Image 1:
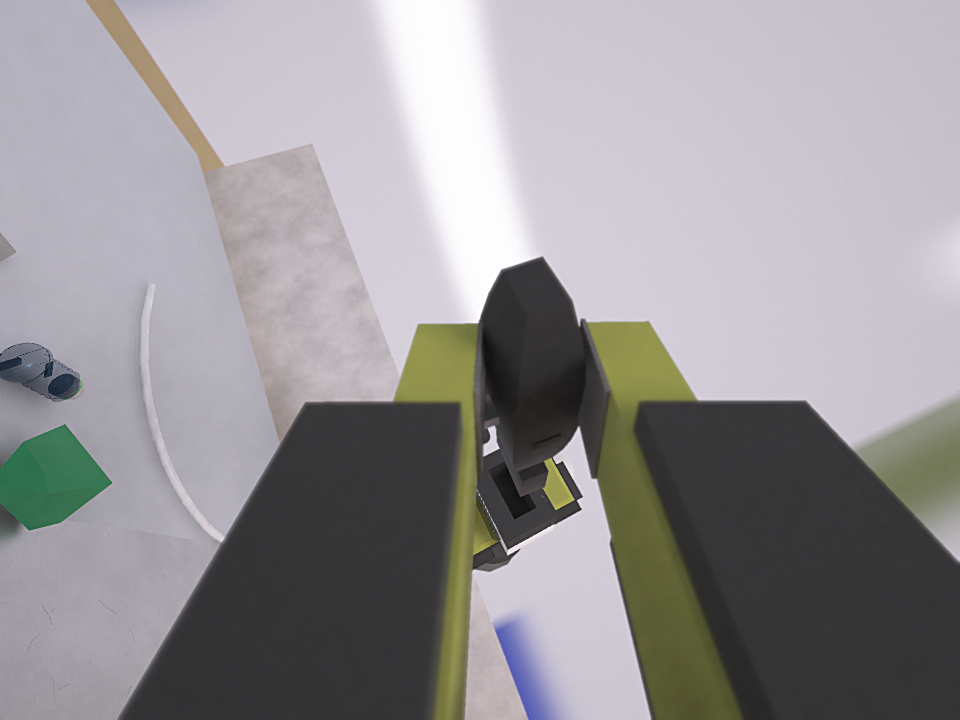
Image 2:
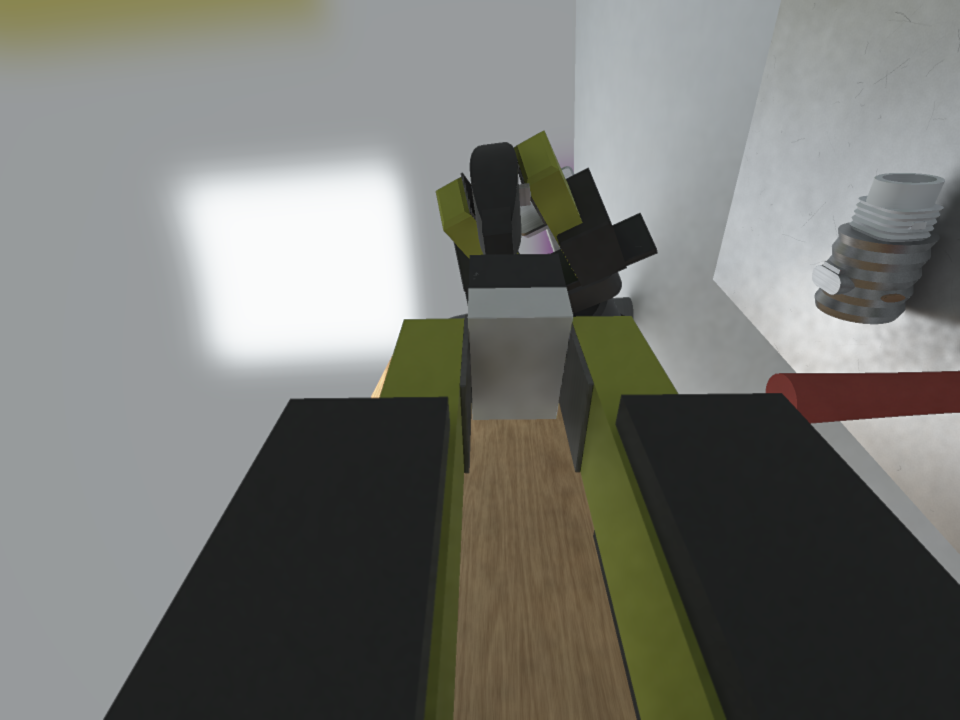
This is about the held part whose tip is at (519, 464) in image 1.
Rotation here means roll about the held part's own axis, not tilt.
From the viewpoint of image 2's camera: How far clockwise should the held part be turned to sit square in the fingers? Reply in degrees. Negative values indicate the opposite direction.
-21.7

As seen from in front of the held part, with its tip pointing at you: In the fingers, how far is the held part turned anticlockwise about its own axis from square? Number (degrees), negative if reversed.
-21.7

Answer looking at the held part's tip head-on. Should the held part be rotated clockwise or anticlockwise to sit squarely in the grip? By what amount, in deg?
anticlockwise, 21.7°

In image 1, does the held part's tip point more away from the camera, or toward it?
away

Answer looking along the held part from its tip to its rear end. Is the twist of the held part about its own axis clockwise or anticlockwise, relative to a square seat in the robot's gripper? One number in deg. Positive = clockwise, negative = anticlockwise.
21.7
